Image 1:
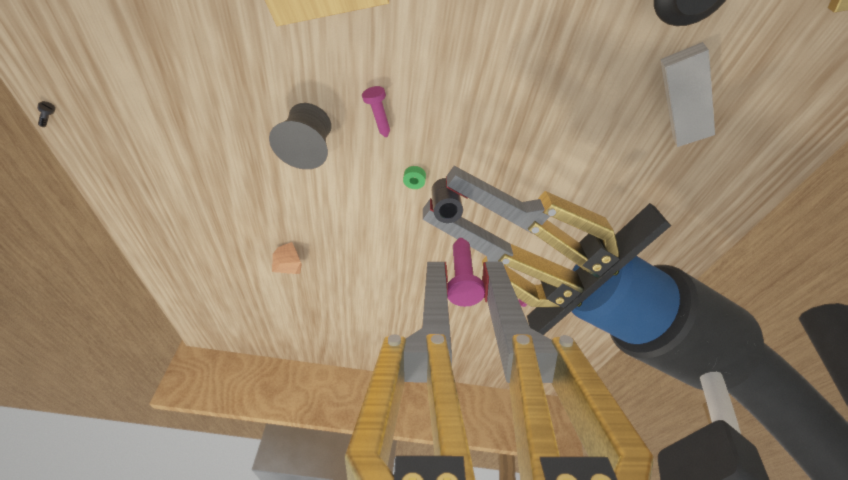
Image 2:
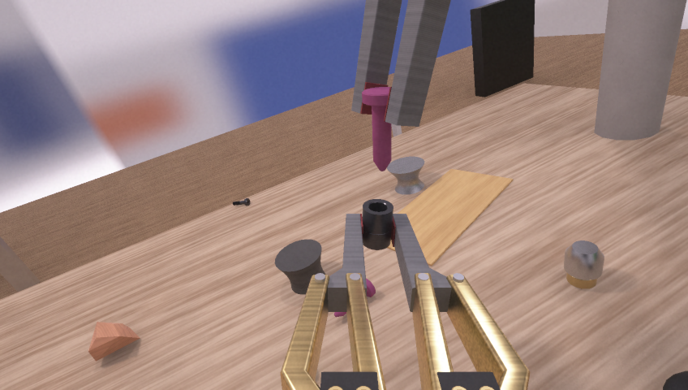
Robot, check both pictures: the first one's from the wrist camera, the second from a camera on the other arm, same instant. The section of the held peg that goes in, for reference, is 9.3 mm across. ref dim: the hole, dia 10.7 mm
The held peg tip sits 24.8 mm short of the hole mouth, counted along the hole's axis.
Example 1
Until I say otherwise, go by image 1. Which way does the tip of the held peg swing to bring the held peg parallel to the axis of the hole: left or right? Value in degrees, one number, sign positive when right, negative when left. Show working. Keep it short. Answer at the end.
Tip at (460, 239)
30 mm back along its center line: (464, 279)
If it were straight, that would be at (467, 276)
The difference has a component of 3.6 px left
At about 2.07 px/mm, that's 3.6 / 2.07 = 1.7 mm
Its tail end leans asin(1.7 / 30) = 3° that way, so its tip points right
=> -3
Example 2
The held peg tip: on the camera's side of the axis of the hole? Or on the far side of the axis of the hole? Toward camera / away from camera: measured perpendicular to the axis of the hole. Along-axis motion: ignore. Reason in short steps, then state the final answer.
Image 1: tip at (460, 239), hole at (448, 211)
Image 2: tip at (382, 170), hole at (378, 206)
Let g be the gap along the axis, d the offset away from image 1's camera, and s the offset to the right in image 1
s ≈ 4.0 mm
In image 1 it looks 16.1 mm out along the axis: 0.56 g + 0.83 d - 0.01 s = 16.1
In image 2 it looks 18.9 mm out along the axis: 0.86 g - 0.39 d - 0.33 s = 18.9
Solving: g = 24.8 mm, d = 2.7 mm
=> far side
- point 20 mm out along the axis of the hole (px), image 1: (451, 231)
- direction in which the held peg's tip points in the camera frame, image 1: [0.01, -0.65, 0.76]
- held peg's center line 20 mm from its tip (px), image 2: (381, 132)
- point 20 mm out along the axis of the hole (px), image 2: (379, 174)
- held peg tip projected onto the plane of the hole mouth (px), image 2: (379, 210)
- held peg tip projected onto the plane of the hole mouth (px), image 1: (455, 213)
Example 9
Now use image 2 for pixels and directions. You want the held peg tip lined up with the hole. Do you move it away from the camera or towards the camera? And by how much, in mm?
4.7 mm away
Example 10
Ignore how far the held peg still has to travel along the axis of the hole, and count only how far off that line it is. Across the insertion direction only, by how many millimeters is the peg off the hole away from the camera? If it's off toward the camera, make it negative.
-4.7 mm
